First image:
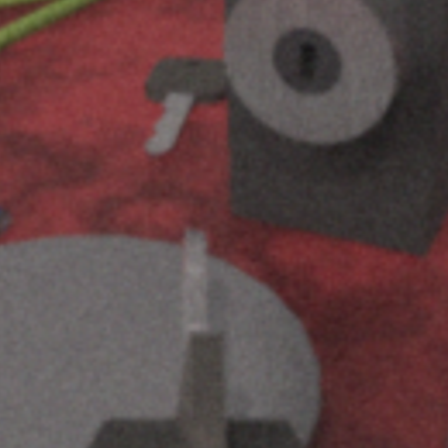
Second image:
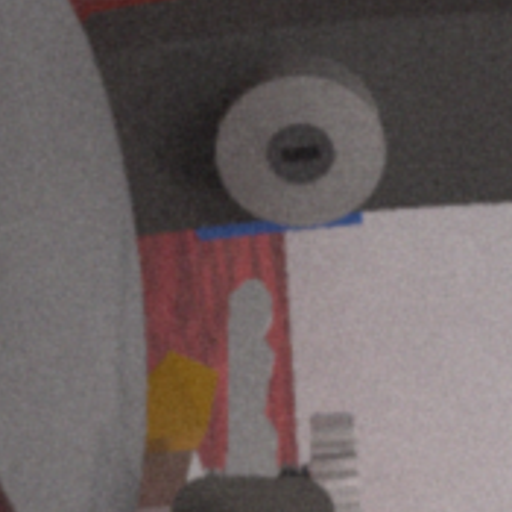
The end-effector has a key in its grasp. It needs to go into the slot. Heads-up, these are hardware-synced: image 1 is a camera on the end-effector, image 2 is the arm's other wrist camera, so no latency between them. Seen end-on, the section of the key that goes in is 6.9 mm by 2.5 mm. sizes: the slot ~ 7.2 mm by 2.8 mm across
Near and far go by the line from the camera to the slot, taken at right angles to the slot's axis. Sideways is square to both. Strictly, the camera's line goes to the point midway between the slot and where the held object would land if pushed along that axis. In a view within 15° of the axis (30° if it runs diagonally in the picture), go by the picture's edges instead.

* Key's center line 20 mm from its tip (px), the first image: (195, 324)
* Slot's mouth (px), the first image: (306, 62)
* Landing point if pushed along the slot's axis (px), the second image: (259, 157)
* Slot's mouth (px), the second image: (300, 154)
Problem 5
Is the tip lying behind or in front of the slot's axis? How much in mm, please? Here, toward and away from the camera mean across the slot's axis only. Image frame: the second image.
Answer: 0.8 mm behind
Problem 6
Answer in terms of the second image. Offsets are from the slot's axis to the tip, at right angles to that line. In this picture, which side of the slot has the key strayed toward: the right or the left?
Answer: It has strayed toward the left.
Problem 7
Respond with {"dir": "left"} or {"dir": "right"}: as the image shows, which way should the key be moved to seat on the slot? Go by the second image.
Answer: {"dir": "right"}
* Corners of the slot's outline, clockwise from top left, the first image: (299, 41), (314, 44), (314, 81), (299, 79)
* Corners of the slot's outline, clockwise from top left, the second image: (280, 149), (318, 145), (320, 158), (282, 162)
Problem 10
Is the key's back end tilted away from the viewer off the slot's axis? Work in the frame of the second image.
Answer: Yes
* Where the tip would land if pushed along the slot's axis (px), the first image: (305, 101)
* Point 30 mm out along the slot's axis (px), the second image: (303, 227)
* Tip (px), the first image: (194, 235)
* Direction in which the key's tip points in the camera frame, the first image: [0.00, -0.68, 0.73]
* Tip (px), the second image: (252, 284)
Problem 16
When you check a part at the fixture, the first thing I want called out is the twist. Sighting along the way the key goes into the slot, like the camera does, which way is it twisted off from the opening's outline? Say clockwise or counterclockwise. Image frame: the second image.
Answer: clockwise
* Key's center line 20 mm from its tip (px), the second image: (252, 405)
